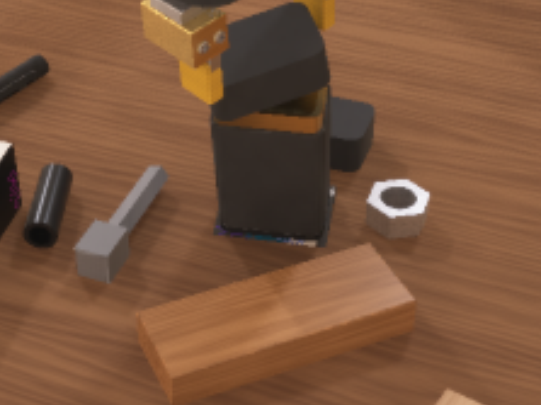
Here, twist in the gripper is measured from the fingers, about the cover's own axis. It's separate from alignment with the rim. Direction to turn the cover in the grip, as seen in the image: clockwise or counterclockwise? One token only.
counterclockwise
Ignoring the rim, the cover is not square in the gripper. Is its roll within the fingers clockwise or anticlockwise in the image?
Clockwise
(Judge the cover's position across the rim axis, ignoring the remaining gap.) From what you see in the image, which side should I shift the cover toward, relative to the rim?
The right
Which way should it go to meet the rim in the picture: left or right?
Right
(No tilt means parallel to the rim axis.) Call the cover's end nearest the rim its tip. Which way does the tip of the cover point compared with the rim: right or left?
Right
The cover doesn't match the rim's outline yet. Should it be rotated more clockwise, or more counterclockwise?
It should be rotated more clockwise.
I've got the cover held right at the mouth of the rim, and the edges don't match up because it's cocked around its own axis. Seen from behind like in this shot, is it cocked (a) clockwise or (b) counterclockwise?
b
